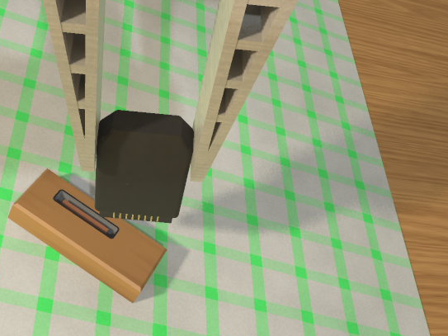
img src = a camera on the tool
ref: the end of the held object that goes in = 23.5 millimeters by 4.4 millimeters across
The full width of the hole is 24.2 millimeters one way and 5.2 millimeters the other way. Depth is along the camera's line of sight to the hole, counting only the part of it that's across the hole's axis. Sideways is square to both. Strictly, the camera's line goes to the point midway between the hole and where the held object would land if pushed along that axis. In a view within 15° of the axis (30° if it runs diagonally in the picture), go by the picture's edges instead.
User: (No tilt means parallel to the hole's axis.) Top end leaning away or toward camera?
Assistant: toward

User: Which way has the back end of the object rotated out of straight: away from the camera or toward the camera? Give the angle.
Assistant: Toward the camera, 12°

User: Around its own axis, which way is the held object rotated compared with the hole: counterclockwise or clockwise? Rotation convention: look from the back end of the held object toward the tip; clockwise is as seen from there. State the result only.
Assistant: counterclockwise

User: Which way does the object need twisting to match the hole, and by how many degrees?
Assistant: Clockwise, 25°

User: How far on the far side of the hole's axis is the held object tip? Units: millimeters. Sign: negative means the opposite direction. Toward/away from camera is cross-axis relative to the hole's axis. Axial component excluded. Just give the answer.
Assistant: -5

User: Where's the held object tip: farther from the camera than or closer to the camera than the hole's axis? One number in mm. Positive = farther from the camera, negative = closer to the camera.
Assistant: -5

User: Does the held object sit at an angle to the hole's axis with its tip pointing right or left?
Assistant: right

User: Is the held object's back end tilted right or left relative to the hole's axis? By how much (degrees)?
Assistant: 13° left
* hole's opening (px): (86, 213)
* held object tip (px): (135, 214)
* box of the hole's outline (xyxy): [53, 190, 118, 238]
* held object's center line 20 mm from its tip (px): (140, 179)
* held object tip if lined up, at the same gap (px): (103, 181)
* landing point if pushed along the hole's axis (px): (116, 245)
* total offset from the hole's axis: 16 mm
